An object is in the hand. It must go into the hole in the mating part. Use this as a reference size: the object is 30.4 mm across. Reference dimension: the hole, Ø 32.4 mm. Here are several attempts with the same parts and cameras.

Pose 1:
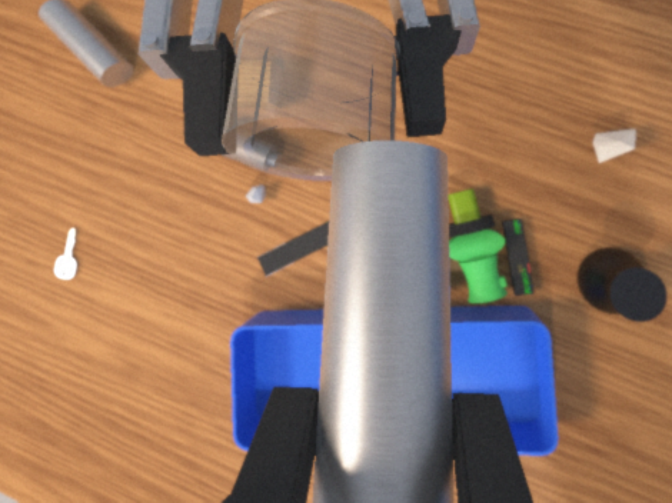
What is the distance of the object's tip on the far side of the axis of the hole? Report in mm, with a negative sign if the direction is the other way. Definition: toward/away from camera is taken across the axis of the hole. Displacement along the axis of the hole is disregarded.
-4.9
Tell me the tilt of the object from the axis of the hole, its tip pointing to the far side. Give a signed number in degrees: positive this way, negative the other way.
-5
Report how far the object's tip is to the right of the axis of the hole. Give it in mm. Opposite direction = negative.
21.5
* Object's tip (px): (390, 158)
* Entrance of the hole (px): (310, 155)
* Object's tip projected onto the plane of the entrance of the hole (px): (390, 153)

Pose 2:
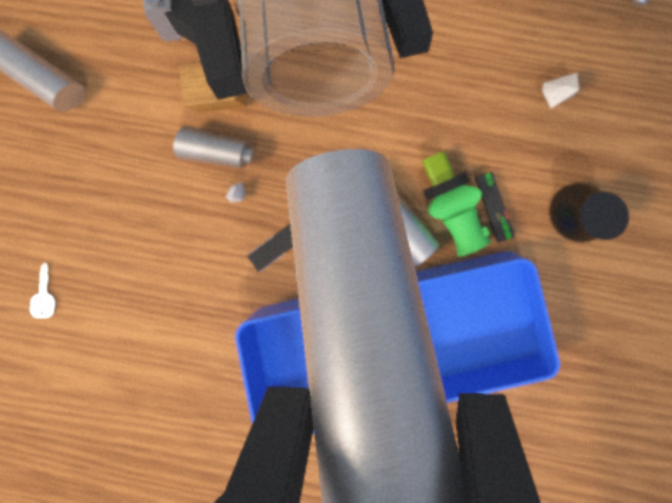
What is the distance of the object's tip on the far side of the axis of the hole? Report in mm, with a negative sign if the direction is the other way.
3.3
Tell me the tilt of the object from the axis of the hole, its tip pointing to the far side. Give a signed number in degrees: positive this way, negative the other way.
4
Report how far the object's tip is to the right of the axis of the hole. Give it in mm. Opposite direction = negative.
1.4
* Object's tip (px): (339, 175)
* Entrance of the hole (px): (321, 80)
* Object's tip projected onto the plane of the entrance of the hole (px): (326, 85)

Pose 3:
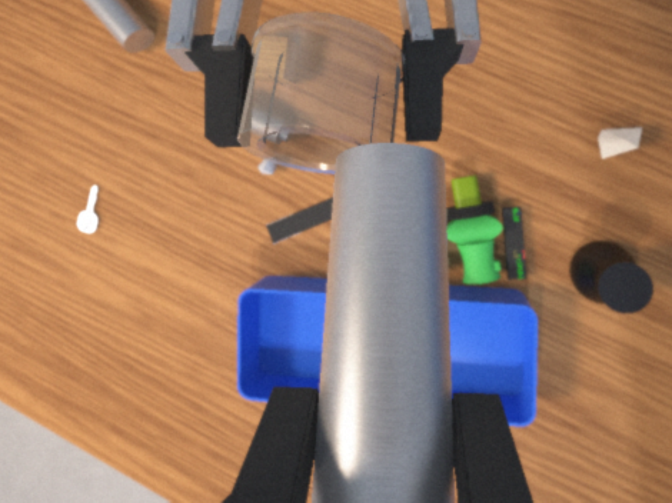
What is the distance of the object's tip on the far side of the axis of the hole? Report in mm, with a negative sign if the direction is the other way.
-11.5
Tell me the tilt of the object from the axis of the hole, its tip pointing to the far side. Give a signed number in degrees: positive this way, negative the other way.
5
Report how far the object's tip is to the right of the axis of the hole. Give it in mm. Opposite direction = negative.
21.6
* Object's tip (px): (390, 164)
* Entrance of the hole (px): (316, 154)
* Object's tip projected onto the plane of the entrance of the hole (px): (391, 151)
